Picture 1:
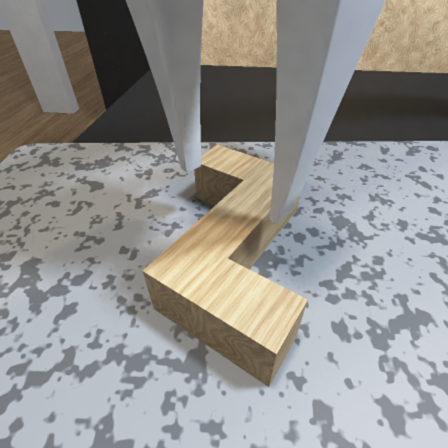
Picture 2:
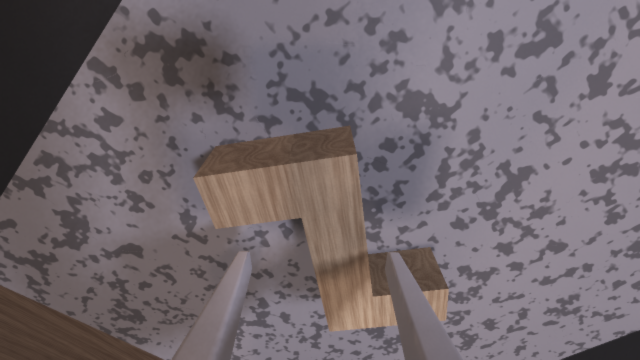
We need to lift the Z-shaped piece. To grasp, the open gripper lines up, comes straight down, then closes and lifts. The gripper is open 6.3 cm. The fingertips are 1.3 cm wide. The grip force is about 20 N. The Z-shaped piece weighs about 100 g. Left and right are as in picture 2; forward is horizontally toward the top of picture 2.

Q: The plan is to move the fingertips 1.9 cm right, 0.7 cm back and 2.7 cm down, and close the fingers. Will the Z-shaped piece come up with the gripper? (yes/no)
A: yes

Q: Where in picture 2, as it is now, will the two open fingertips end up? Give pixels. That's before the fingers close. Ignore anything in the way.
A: (296, 233) and (409, 233)

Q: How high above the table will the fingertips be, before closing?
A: 1.1 cm

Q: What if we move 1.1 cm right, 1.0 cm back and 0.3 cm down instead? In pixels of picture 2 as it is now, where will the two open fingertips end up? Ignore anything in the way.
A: (276, 269) and (404, 270)

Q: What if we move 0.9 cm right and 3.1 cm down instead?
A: (279, 217) and (392, 218)

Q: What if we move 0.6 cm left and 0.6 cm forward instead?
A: (235, 250) and (374, 251)
